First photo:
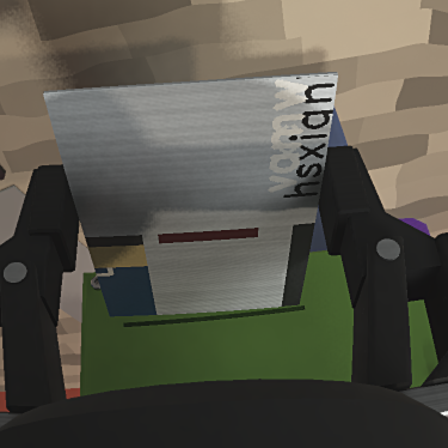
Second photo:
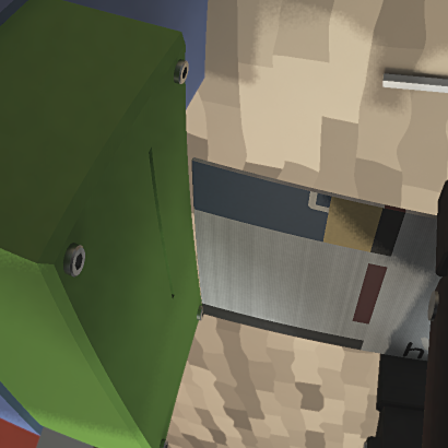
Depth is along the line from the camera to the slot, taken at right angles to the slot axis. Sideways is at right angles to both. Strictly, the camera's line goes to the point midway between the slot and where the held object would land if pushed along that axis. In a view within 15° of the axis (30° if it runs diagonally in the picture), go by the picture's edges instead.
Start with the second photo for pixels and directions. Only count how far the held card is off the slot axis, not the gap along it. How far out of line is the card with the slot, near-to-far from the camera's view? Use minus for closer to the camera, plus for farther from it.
-4 mm
